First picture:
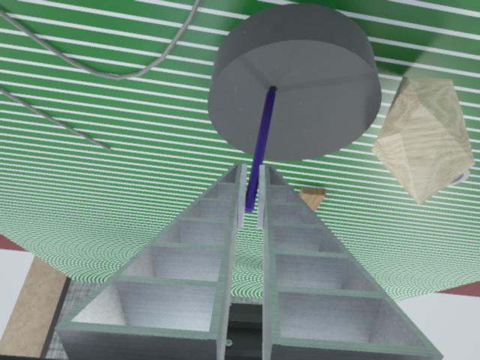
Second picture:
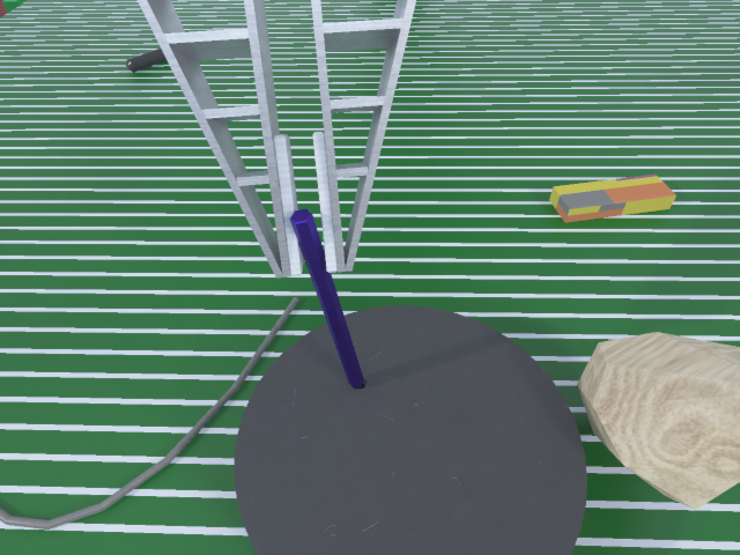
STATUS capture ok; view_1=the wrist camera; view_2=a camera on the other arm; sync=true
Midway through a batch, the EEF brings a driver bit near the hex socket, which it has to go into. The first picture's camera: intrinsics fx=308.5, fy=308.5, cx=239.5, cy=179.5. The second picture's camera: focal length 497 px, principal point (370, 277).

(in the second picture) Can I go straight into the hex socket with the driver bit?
No. Swing the driver bit's back end 7 degrees right and 2 degrees away from the camera, pivoting on its tip. Move the driver bit 1 mm right and 1 mm away from the camera. Then slide it straight in.
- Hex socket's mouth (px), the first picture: (272, 89)
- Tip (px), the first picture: (271, 92)
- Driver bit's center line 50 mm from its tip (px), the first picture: (255, 173)
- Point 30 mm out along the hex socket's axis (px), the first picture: (272, 133)
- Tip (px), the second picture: (356, 382)
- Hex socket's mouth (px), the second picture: (358, 382)
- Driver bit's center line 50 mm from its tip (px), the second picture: (320, 275)
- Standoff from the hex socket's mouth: 2 mm
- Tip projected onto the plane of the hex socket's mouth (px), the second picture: (356, 385)
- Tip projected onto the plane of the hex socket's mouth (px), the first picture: (271, 90)
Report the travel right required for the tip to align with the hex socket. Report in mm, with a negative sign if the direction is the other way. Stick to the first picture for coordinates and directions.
+1
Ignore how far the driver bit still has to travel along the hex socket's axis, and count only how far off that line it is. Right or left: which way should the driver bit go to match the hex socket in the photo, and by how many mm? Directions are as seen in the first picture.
Right, 1 mm
